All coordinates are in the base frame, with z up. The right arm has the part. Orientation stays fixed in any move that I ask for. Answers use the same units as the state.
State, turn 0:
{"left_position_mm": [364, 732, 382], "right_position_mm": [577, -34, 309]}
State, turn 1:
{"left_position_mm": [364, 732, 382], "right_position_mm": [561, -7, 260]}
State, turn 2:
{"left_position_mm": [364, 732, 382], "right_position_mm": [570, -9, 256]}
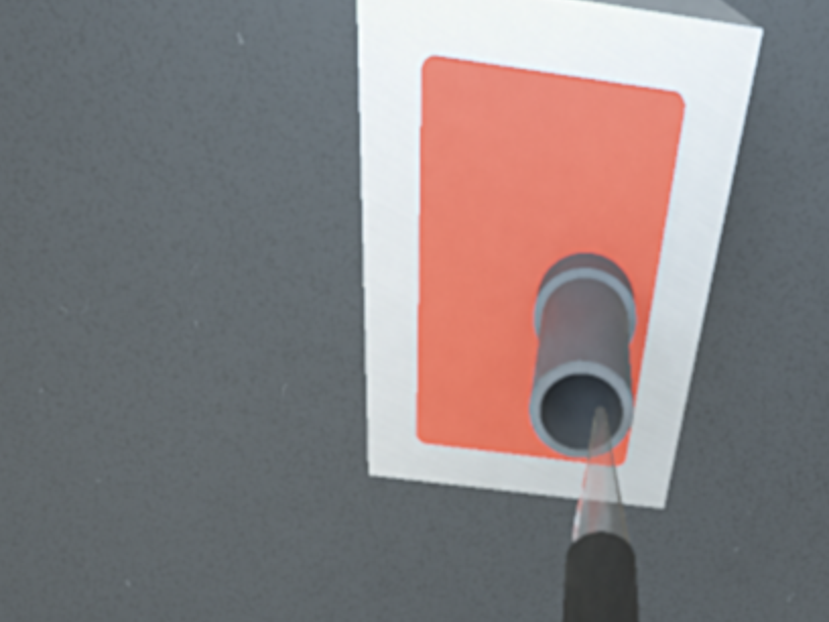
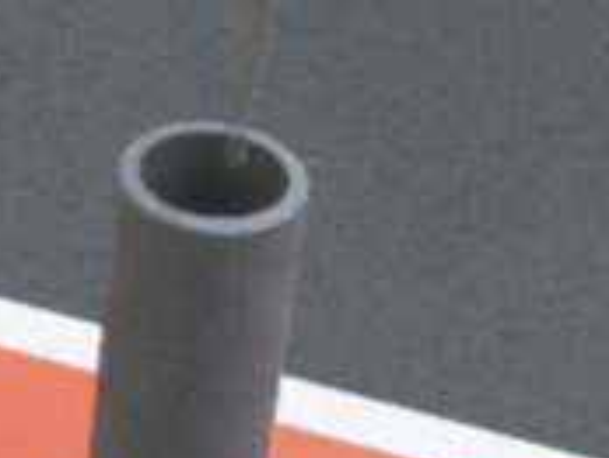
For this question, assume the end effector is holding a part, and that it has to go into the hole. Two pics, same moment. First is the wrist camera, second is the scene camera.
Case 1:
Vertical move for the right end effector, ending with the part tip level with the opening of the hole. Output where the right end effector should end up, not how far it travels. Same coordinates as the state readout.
[570, -9, 252]
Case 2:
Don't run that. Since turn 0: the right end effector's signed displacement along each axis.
[-7, 25, -53]
